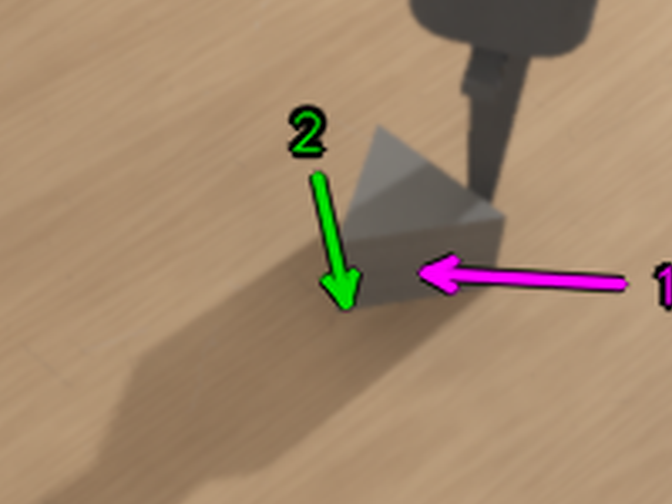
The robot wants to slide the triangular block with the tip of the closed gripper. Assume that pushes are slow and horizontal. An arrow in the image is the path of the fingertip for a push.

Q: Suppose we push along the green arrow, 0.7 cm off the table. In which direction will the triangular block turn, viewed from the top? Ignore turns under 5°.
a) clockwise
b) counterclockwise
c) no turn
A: b
